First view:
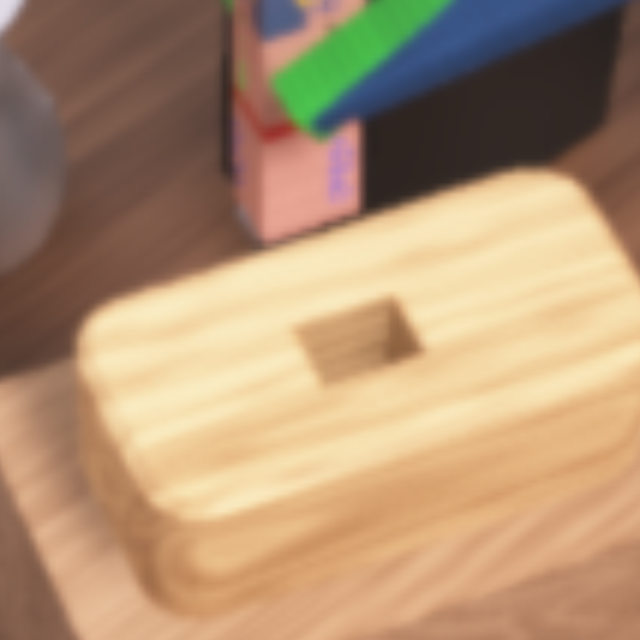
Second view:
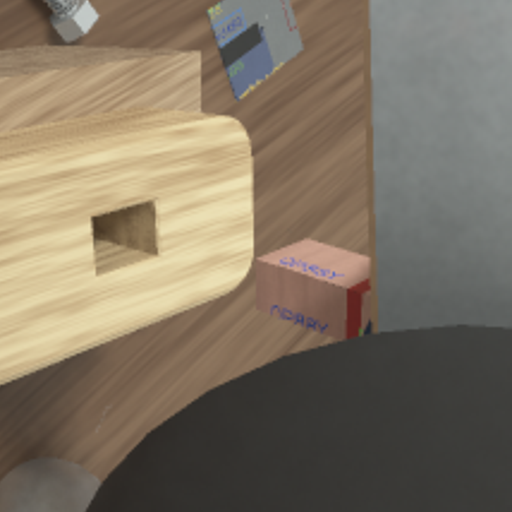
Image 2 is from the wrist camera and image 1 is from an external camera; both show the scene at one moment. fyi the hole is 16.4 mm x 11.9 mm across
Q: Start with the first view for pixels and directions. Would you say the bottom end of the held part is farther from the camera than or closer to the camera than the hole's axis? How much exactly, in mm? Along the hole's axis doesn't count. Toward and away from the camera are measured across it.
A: Closer, 1.4 mm
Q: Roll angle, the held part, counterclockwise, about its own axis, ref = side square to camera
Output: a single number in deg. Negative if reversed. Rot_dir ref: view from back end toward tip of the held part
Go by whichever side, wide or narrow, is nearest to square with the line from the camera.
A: 25
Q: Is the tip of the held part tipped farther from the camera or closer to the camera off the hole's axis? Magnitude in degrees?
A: Closer, 3°
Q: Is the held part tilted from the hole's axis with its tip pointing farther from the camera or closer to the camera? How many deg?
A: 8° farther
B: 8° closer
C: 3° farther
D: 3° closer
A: D
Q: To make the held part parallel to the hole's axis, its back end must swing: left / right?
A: Right
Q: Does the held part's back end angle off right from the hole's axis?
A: No
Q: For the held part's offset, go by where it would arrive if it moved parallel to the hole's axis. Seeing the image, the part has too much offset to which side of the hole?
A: The left
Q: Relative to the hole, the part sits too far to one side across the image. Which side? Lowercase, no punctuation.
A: left
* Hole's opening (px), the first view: (358, 337)
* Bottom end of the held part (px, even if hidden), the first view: (296, 206)
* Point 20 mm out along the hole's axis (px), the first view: (364, 254)
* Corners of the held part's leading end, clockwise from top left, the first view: (243, 201), (325, 172), (349, 212), (267, 241)
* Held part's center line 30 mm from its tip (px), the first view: (297, 56)
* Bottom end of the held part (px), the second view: (278, 272)
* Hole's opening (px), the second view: (127, 237)
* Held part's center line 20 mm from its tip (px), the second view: (366, 301)
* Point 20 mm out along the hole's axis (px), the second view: (197, 256)
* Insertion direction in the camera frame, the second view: [-0.84, -0.20, 0.51]
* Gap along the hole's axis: 31.5 mm
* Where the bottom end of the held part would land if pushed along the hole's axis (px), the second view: (163, 242)
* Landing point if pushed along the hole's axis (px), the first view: (289, 340)
